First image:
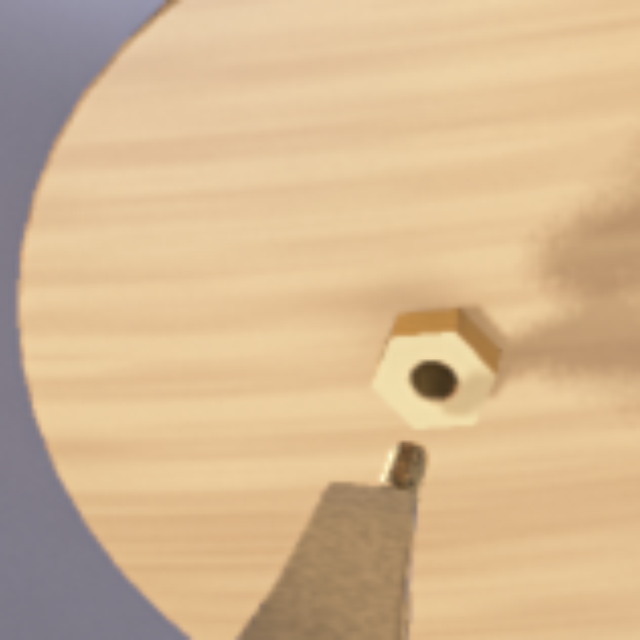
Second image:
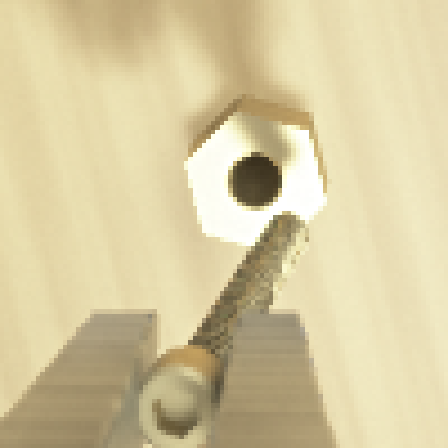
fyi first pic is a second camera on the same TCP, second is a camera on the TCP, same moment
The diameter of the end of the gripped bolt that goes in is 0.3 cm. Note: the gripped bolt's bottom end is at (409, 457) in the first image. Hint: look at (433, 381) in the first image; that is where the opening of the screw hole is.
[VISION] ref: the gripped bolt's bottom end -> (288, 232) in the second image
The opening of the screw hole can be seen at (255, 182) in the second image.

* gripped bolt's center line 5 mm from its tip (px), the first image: (401, 483)
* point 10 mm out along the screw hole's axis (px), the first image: (417, 446)
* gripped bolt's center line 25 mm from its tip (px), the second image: (184, 398)
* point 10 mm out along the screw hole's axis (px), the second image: (243, 234)
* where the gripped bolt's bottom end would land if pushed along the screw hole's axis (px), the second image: (294, 193)
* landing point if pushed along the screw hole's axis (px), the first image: (421, 408)

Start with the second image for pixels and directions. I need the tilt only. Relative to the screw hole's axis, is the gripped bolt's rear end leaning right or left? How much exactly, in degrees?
left, 9 deg

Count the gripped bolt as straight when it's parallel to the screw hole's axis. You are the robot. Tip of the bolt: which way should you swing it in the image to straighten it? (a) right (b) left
b
